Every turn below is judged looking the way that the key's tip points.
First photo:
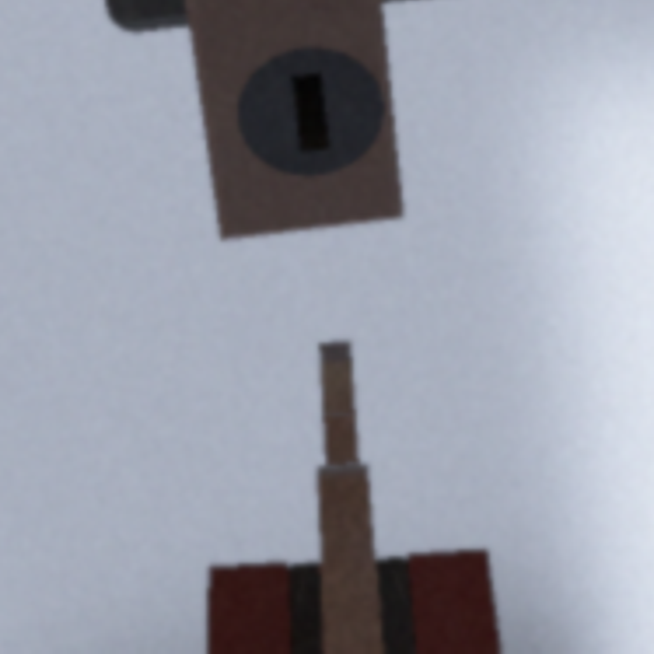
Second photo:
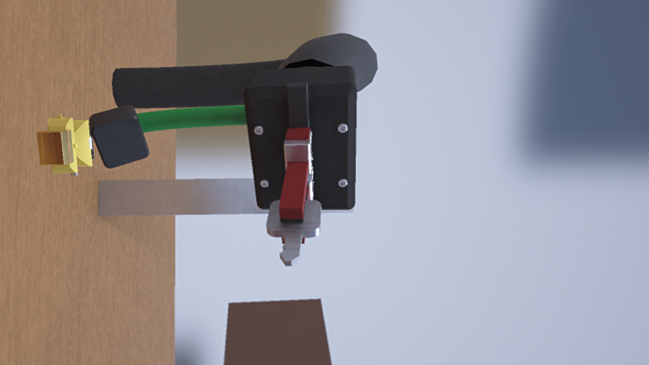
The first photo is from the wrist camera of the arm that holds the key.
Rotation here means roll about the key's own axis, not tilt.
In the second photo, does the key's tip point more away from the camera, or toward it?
Toward
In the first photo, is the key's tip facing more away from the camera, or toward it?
Away
